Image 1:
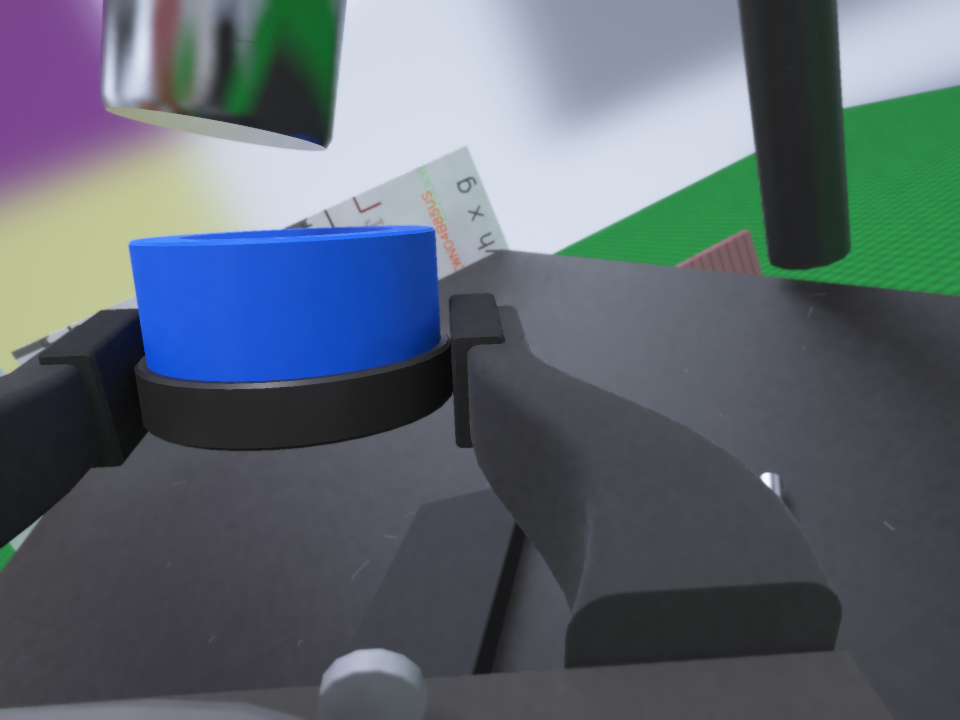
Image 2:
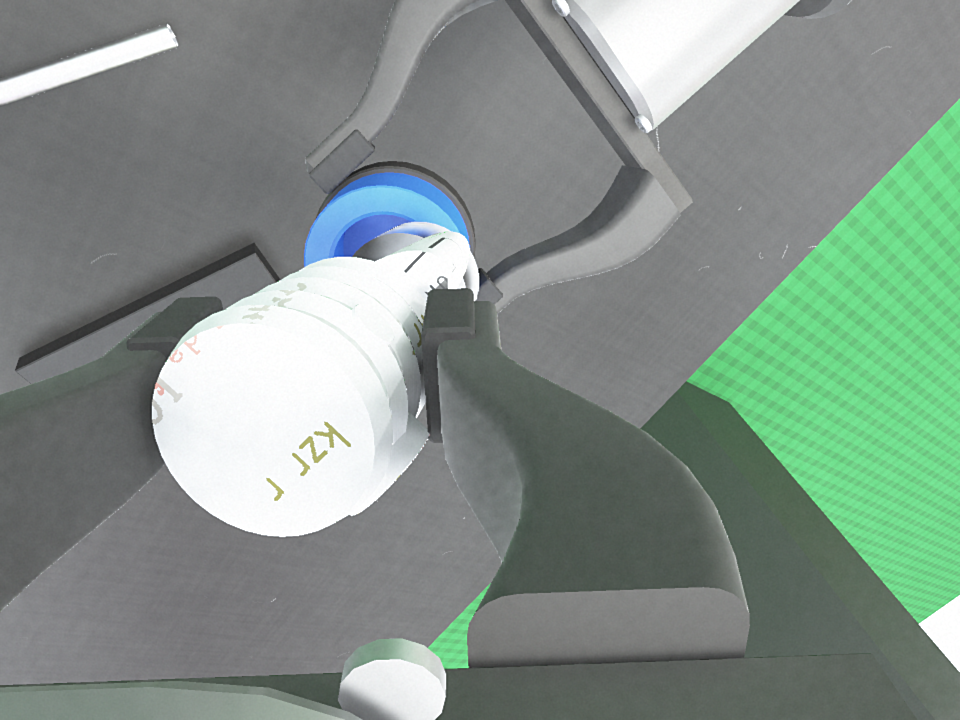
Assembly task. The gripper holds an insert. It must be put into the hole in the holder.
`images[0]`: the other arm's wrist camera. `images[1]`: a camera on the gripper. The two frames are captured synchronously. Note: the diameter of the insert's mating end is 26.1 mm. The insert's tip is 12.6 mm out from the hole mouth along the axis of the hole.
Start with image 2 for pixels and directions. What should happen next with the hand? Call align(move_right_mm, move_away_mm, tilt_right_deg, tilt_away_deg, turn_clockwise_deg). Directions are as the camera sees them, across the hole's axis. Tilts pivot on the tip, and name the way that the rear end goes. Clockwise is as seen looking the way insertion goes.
align(-8.8, 4.9, 10, 4, 0)

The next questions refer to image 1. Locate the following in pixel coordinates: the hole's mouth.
(289,232)

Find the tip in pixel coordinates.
(222,131)

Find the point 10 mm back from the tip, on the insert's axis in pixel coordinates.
(228,44)

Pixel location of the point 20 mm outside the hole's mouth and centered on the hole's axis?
(274,78)

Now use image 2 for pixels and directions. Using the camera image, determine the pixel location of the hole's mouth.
(386,269)

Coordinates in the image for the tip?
(422,279)

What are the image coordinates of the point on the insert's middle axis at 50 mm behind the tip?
(352,347)

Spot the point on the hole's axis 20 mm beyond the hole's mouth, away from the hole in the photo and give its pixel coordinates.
(375,298)

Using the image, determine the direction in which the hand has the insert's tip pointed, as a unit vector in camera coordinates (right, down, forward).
[0.14, -0.33, 0.93]

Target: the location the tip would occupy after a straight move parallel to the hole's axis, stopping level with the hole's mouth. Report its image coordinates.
(426,261)

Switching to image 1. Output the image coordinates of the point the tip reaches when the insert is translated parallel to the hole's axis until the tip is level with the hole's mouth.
(234,237)
